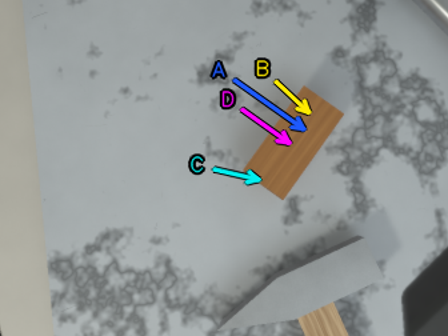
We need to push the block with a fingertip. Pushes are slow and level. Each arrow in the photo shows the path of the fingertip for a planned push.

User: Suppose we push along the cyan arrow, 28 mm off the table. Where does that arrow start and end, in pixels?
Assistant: From (214, 169) to (258, 179)

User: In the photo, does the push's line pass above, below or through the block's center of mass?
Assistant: Below it

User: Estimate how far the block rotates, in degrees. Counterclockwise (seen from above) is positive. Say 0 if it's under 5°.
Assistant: 11
